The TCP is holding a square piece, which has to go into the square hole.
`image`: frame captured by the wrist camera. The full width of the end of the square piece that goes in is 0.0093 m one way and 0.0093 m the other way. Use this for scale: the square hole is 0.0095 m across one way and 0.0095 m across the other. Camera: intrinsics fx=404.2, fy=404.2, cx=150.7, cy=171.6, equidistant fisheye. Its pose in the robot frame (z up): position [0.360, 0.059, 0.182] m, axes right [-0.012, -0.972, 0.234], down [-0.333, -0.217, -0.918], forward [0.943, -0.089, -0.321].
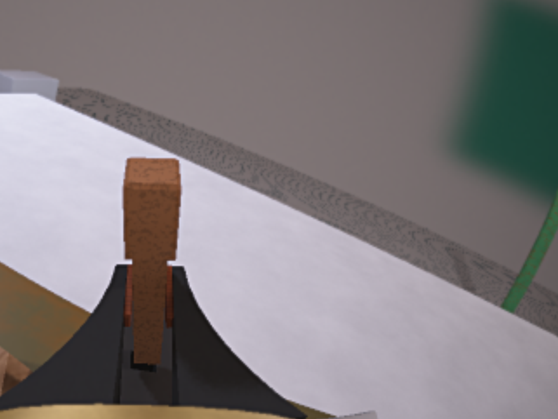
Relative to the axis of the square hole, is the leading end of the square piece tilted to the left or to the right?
right
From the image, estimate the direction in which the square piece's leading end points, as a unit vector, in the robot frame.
[0.22, -0.21, -0.95]
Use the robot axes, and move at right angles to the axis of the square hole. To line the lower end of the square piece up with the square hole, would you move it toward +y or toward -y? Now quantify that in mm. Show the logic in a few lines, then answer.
Move to the right ≈ -0.2 mm, along [-0.23, -0.97, 0.00]
Move further from the camera ≈ 0.8 mm, along [0.97, -0.23, 0.00]
y: -0.2 × -0.97 + 0.8 × -0.23 = 0.0 mm
=> 0.0 mm
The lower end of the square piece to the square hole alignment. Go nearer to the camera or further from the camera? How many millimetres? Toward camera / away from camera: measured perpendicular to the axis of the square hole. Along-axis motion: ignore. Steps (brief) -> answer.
Leading end at (147, 352), square hole at (144, 360)
Gap along the axis ≈ 5.3 mm
Pushed straight in, it lands at (144, 362)
Its miss has a component of 1.4 px nearer to the camera
Scale that way ≈ 1.86 px/mm
Offset = 1.4 / 1.86 = 0.8 mm
=> 0.8 mm further
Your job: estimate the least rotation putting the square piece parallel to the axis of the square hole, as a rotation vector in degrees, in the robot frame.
[12, 13, 0]
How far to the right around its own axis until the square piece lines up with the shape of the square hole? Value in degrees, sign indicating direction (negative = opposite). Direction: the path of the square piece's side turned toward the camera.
0
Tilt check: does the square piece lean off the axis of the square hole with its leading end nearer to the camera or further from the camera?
further
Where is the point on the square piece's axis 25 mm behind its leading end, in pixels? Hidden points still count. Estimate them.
(148, 311)
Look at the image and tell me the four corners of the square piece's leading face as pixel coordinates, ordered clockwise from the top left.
(135, 342), (160, 342), (160, 364), (133, 363)
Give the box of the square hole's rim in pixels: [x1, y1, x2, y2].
[131, 350, 156, 372]
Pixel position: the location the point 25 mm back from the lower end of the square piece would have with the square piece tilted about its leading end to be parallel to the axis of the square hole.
(165, 300)
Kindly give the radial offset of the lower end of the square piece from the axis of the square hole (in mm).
0.8
